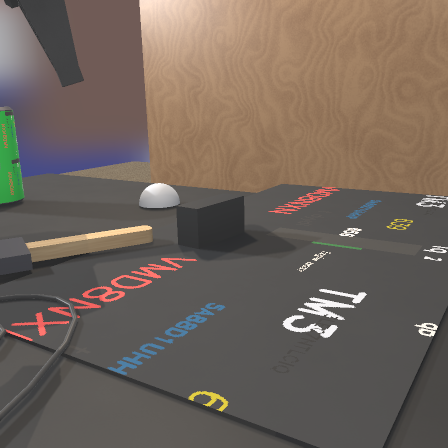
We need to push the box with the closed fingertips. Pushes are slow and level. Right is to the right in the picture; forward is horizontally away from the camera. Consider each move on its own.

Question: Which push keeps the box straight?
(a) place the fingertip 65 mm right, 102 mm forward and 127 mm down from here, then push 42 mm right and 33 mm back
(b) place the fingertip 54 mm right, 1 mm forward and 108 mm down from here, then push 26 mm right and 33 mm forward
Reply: (b)

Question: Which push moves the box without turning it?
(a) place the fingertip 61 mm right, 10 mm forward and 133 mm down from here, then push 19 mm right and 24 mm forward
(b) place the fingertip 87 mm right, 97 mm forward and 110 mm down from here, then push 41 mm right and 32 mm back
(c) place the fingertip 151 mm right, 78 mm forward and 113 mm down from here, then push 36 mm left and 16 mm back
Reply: (a)

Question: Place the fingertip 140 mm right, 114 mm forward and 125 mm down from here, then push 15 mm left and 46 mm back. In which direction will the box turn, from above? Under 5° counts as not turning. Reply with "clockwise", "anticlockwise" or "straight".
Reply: clockwise

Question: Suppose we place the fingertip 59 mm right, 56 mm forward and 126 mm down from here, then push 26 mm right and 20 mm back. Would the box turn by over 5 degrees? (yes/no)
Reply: yes

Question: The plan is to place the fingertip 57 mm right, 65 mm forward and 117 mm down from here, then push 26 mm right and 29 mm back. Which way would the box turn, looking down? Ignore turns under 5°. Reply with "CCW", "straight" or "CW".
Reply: CCW

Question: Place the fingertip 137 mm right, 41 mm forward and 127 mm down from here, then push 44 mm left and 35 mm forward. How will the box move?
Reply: It slides, and turns counterclockwise by about 60° (seen from above).

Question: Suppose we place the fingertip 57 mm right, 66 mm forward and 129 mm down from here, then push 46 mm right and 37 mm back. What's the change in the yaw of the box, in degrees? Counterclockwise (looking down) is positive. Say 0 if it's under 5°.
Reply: 56

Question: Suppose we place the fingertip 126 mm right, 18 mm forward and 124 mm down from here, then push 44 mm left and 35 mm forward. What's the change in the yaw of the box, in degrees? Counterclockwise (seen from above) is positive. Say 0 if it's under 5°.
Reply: -54

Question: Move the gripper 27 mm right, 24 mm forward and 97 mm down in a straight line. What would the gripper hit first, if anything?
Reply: Nothing

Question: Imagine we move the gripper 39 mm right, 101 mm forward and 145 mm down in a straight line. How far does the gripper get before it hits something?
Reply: About 170 mm
